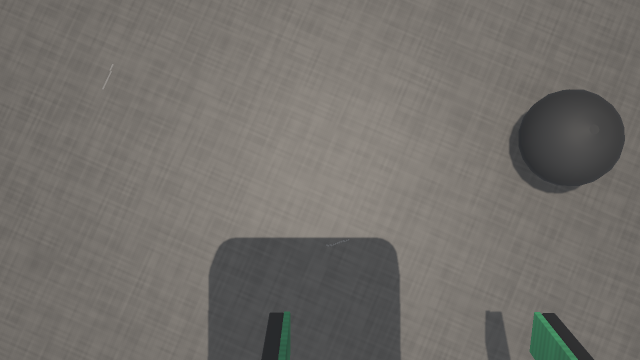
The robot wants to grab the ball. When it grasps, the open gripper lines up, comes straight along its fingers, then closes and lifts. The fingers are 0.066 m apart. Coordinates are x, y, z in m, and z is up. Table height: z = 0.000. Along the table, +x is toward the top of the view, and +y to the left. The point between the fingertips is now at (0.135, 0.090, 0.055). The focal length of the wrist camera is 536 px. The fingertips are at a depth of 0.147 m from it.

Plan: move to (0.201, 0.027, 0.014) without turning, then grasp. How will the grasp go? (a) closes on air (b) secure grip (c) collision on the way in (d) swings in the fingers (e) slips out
b
